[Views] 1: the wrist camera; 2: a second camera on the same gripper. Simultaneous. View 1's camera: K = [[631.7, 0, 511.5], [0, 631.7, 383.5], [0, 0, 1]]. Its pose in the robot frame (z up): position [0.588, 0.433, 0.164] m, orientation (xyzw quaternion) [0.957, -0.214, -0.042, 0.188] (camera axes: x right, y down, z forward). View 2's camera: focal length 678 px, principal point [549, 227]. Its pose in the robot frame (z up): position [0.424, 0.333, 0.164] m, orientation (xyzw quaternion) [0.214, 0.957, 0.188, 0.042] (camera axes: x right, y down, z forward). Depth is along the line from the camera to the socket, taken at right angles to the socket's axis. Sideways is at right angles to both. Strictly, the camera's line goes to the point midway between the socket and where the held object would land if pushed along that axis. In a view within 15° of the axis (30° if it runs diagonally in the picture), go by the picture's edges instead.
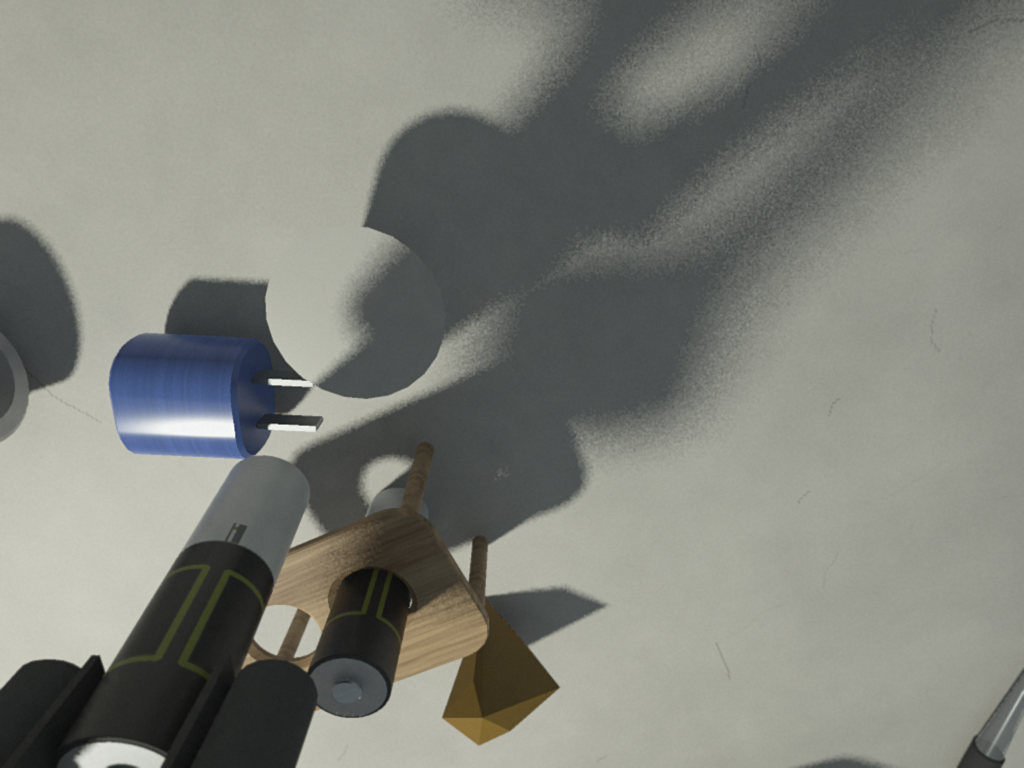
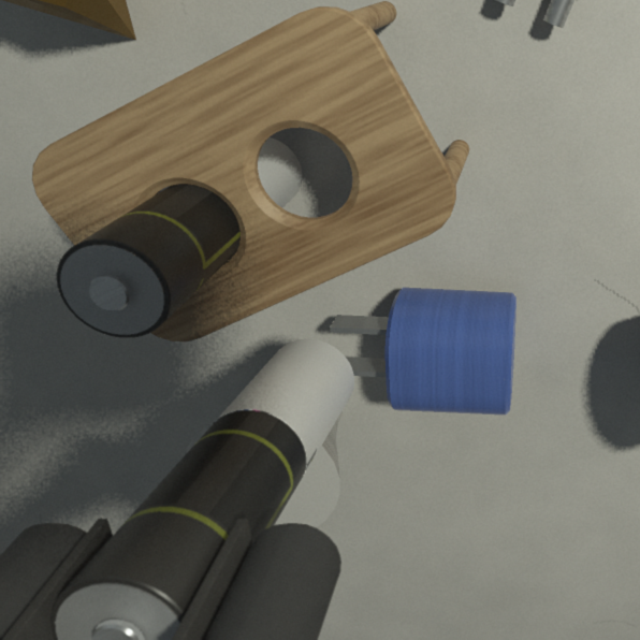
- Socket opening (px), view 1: [283, 637]
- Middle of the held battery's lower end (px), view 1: [269, 487]
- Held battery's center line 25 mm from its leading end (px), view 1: [229, 567]
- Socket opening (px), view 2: [301, 177]
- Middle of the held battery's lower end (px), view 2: [313, 376]
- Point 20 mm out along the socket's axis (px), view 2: [260, 214]
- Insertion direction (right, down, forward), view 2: [0.00, -0.38, 0.93]
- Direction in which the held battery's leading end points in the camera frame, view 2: [0.03, -0.29, 0.96]
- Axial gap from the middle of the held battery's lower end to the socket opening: 1 mm
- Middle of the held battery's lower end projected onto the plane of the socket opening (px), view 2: [314, 373]
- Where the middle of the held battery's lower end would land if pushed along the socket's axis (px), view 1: [271, 485]

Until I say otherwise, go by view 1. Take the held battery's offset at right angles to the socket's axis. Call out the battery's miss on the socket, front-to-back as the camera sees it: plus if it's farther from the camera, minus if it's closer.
-41 mm

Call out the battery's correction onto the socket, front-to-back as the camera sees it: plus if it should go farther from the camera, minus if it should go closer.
+41 mm

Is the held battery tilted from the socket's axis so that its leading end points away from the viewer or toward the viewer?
Toward

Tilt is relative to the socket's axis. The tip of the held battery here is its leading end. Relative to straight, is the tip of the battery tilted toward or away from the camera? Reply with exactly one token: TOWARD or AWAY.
TOWARD

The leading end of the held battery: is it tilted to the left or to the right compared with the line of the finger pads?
Left

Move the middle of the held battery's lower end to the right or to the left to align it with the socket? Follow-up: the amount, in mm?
19 mm right

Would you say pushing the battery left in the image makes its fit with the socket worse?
Yes

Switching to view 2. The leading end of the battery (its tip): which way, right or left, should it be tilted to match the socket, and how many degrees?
Left, 5°

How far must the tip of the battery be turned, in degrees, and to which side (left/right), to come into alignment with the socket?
5 degrees, left
